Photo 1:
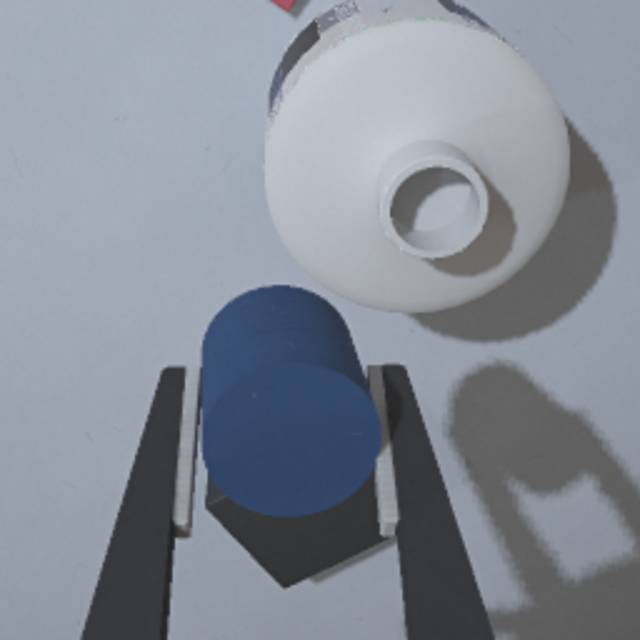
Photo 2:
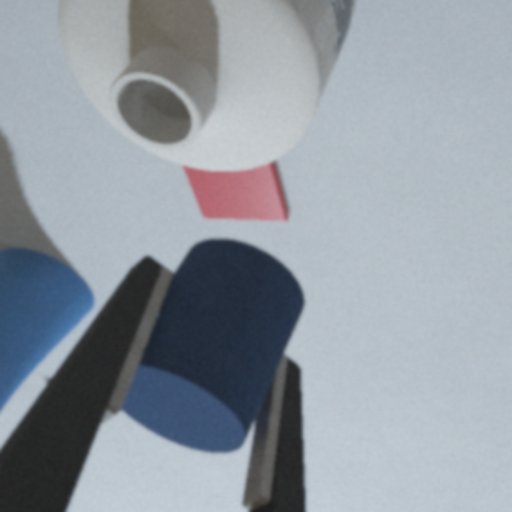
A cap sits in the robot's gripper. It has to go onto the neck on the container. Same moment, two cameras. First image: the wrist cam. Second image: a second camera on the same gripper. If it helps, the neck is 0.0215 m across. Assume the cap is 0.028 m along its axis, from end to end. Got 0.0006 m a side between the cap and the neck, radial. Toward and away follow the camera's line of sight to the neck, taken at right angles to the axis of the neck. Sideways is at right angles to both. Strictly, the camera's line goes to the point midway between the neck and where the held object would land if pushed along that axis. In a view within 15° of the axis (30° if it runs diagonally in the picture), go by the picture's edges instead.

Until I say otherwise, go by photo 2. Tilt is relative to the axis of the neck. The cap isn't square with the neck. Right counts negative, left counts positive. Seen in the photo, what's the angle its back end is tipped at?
5°

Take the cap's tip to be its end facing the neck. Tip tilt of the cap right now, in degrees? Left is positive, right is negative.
-5°

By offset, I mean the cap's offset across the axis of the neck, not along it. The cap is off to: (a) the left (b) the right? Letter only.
b

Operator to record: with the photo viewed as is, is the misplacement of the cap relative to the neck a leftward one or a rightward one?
Rightward
